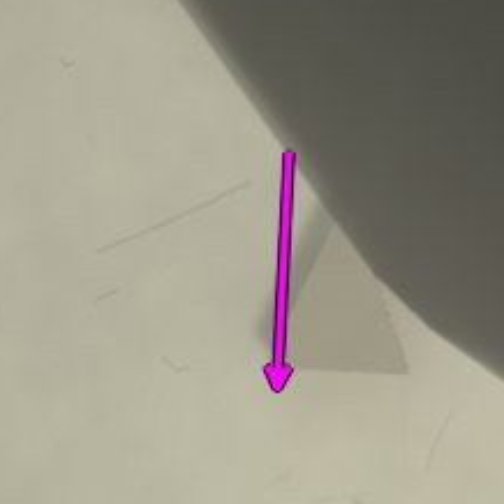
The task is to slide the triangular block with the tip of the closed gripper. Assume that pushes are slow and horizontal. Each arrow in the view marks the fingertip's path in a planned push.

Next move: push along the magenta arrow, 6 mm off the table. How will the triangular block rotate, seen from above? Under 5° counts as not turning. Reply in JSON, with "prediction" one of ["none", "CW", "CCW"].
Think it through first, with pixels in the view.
The push goes from (288, 154) to (277, 386).
In the view, it goes mostly down.
The center of mass is at (342, 313).
The push's line passes left of the center of mass.
Pushing down, left of the center of mass, turns it counterclockwise.
Answer: {"prediction": "CCW"}
